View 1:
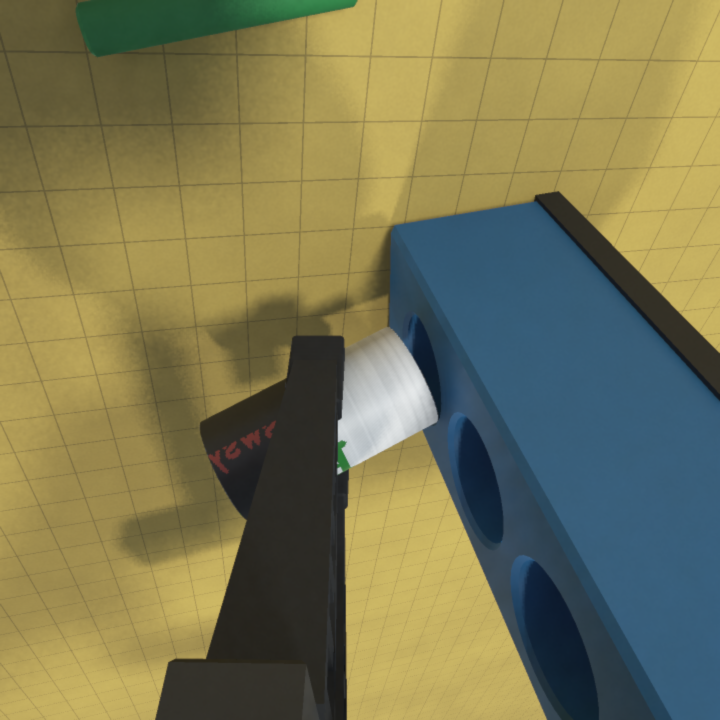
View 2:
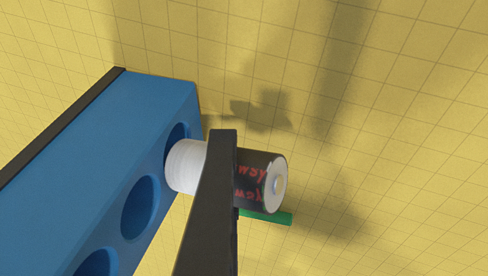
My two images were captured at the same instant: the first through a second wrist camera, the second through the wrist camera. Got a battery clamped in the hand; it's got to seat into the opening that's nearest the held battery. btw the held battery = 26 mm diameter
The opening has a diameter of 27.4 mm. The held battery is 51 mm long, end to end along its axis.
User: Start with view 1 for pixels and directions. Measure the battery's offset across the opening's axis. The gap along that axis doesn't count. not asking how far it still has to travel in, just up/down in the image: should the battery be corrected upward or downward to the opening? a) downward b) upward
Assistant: b
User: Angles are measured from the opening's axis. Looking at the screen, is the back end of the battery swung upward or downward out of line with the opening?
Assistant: downward
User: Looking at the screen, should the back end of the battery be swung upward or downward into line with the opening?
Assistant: upward
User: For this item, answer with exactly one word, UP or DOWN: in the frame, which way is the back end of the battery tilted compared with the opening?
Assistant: DOWN
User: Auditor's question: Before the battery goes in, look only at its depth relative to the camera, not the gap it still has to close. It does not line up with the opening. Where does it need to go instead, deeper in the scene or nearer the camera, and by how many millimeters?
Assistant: Deeper in the scene, 6.4 mm
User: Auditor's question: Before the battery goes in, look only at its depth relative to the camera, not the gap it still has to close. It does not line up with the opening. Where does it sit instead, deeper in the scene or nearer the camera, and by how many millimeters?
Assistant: Nearer the camera, 6.4 mm
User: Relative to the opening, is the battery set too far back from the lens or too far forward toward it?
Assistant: Too far forward toward the lens, 6.4 mm.
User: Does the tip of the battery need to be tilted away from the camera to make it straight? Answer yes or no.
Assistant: yes
